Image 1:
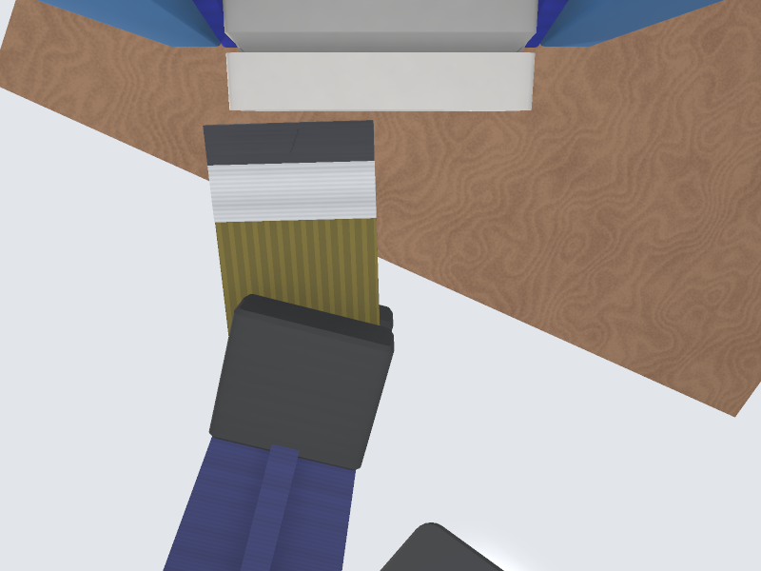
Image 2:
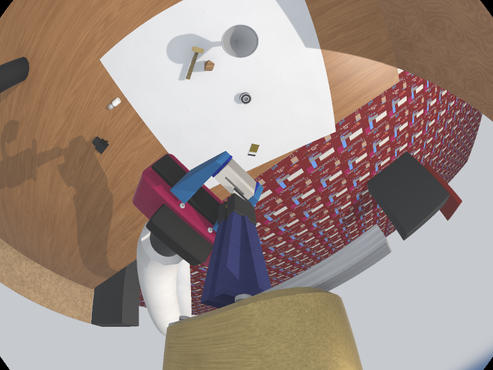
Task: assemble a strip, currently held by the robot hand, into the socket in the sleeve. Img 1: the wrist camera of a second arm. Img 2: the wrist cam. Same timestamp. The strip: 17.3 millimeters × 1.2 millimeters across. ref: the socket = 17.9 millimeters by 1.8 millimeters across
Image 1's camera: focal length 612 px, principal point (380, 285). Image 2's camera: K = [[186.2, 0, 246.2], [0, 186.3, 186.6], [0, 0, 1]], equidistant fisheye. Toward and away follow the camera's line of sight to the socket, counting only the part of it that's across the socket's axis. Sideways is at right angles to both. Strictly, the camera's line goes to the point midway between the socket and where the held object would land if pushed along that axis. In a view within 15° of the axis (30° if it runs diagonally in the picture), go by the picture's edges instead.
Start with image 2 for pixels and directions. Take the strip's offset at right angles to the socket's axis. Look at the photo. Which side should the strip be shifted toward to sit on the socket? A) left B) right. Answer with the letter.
A
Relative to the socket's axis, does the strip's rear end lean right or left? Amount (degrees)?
0.1° right
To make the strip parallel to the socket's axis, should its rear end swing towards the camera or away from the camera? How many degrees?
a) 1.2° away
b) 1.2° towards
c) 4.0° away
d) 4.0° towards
c
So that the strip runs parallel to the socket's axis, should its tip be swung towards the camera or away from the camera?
Towards
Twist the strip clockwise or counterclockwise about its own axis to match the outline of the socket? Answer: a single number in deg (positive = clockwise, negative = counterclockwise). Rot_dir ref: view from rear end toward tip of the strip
+0.4
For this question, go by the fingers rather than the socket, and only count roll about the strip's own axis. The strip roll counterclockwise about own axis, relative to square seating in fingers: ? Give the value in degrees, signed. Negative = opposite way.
+0.1
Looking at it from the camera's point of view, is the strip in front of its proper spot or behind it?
behind
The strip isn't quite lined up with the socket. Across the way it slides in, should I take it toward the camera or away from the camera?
toward
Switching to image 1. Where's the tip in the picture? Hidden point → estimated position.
(288, 122)
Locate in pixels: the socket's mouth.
(380, 110)
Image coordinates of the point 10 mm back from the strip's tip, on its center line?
(295, 218)
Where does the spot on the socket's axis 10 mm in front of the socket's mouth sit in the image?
(380, 208)
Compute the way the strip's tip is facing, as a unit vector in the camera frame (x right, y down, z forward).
[-0.03, -0.94, -0.33]
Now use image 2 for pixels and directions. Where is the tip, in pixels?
(243, 196)
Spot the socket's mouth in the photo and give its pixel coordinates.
(234, 186)
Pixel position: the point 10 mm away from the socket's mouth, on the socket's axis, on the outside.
(231, 192)
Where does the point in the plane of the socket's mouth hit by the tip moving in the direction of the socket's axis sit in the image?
(243, 195)
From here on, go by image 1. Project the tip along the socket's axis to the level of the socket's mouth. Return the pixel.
(288, 110)
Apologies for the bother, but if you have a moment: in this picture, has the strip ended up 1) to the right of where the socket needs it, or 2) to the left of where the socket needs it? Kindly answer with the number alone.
2
